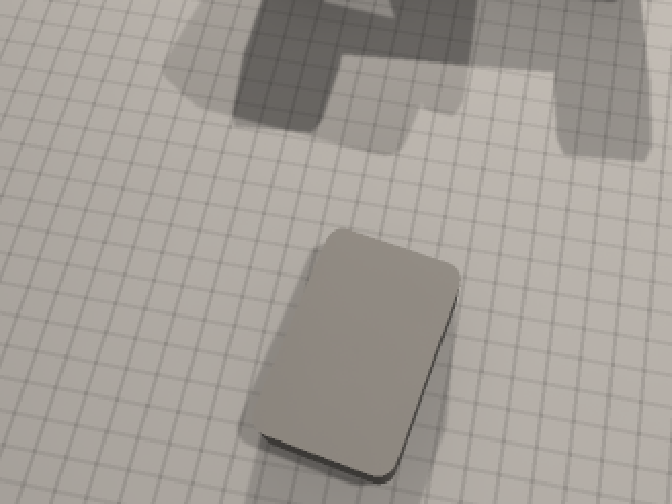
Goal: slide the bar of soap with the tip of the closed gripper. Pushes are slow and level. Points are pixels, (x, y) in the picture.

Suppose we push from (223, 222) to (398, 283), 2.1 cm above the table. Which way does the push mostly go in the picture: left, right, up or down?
right

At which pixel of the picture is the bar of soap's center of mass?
(360, 354)

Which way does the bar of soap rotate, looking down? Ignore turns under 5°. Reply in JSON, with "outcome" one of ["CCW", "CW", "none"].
{"outcome": "CW"}
